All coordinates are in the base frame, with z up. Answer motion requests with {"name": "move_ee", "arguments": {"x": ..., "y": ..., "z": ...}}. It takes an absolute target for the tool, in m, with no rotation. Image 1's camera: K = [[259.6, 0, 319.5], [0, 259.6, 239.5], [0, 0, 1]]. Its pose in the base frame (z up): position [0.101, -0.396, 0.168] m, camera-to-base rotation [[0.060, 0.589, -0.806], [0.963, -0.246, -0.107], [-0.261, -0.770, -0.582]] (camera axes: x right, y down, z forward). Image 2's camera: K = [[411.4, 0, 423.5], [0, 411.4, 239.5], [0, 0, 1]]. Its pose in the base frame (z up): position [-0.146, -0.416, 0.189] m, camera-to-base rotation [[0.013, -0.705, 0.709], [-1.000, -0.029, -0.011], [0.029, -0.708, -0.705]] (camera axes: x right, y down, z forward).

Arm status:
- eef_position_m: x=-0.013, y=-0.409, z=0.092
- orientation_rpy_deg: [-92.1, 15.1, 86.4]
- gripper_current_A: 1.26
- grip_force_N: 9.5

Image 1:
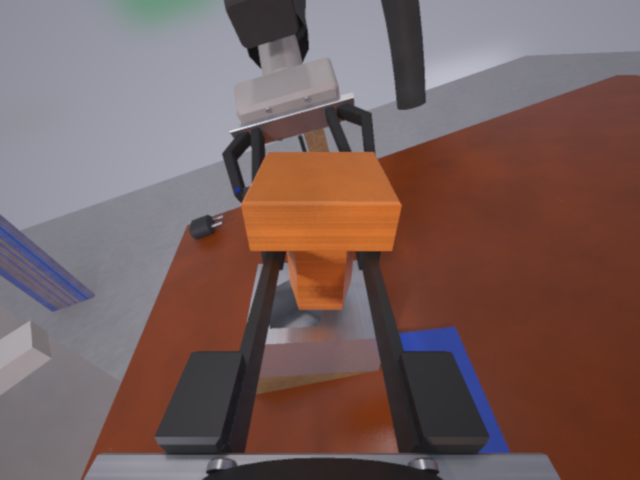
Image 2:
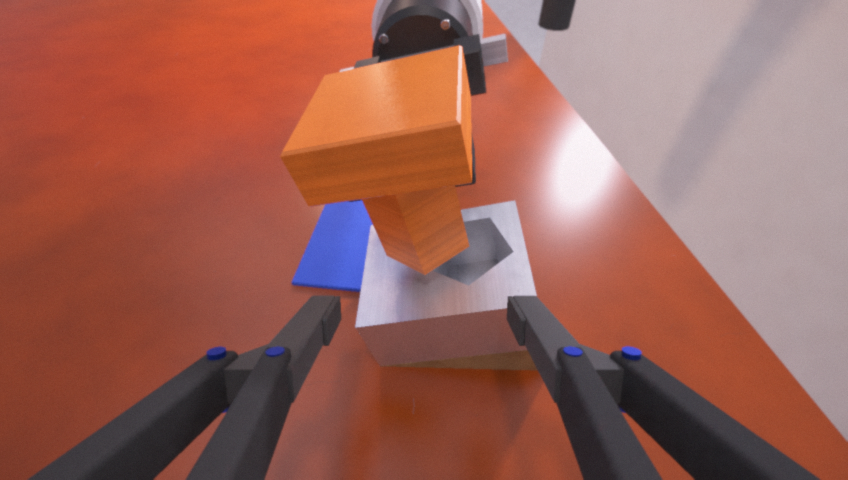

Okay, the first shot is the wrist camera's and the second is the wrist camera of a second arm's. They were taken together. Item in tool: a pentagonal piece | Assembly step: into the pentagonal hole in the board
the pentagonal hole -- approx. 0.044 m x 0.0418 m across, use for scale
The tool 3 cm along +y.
{"name": "move_ee", "arguments": {"x": -0.013, "y": -0.379, "z": 0.092}}

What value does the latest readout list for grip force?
9.5 N

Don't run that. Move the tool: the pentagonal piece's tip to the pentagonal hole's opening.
{"name": "move_ee", "arguments": {"x": -0.011, "y": -0.427, "z": 0.087}}
